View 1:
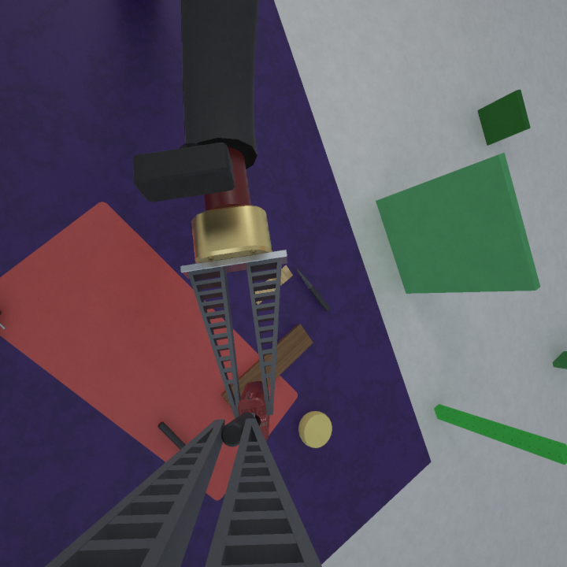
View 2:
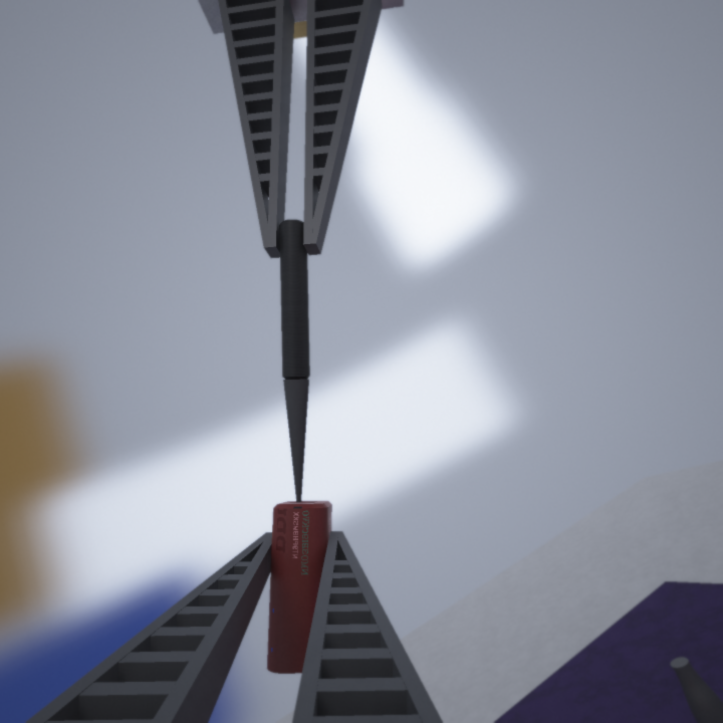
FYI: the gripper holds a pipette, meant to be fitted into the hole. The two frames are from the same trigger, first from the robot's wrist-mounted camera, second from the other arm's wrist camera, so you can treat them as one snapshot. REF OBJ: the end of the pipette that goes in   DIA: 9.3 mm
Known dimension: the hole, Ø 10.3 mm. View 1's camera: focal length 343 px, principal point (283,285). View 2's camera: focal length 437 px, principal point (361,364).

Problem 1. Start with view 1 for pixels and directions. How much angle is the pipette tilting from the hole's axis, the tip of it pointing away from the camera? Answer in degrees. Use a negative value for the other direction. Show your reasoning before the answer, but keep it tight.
Tip at (253,414)
50 mm back along its center line: (245,422)
If it were straight, that would be at (247,445)
The difference has a component of 21.2 px toward the camera
At about 1.79 px/mm, that's 21.2 / 1.79 = 11.8 mm
Its tail end leans asin(11.8 / 50) = 14° that way, so its tip points away from the camera
So: 14
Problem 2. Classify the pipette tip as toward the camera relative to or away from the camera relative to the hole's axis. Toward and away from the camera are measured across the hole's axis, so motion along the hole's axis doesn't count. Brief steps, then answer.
View 1: tip at (253,414), hole at (253,421)
View 2: tip at (298,501), hole at (303,502)
Let g be the gap along the axis, d the offset away from view 1's camera, and s the offset to the right in view 1
s ≈ -0.9 mm
In view 1 it looks -4.9 mm out along the axis: 0.35 g + 0.94 d = -4.9
In view 2 it looks 0.2 mm out along the axis: 1.0 g + 0.03 d + 0.02 s = 0.2
Solving: g = 0.4 mm, d = -5.4 mm
So: toward
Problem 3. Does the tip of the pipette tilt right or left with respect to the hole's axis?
right
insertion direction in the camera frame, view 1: [-0.02, 0.03, 1.00]
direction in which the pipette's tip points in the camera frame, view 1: [0.01, 0.27, 0.96]
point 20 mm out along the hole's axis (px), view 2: (304,446)
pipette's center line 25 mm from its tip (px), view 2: (297,431)
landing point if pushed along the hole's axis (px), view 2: (298,502)
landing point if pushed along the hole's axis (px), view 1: (253,414)
